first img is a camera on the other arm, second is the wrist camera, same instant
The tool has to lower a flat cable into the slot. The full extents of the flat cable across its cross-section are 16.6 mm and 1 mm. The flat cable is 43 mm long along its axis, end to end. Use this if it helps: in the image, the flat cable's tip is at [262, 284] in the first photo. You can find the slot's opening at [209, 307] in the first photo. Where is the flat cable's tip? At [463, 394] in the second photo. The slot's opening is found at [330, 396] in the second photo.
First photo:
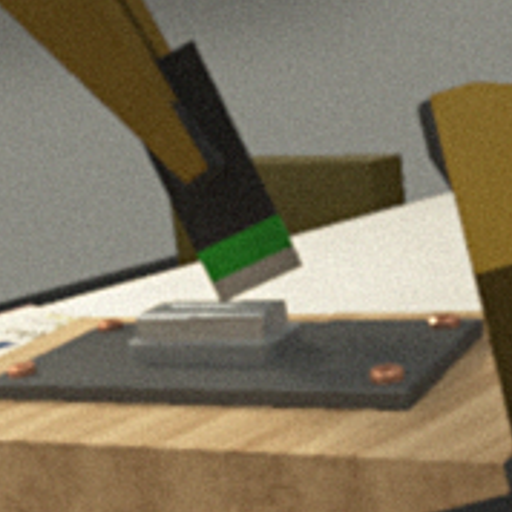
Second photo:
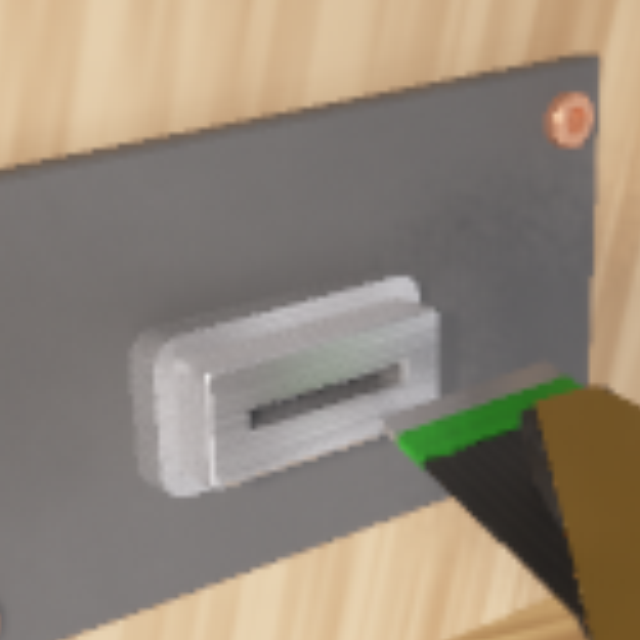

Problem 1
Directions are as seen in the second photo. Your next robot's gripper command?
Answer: Tilt the flat cable's rear end 11° up in the image and 16° away from the camera, pivoting on its tip. Roll it 11° clockwise, as seen from its rear end. Shift the flat cable 4 mm down in the image and 11 mm towards the camera. Then slide it straight in.
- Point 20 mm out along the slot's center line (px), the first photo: [194, 199]
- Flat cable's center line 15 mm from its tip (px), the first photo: [224, 208]
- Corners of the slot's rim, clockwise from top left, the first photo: [166, 309], [171, 306], [254, 305], [250, 307]
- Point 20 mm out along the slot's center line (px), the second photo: [490, 456]
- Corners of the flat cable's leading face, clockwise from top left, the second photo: [378, 418], [546, 360], [547, 370], [380, 428]
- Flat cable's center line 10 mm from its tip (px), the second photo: [511, 434]
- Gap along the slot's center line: 4 mm
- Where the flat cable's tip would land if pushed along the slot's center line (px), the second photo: [431, 383]
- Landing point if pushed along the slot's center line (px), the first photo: [265, 308]
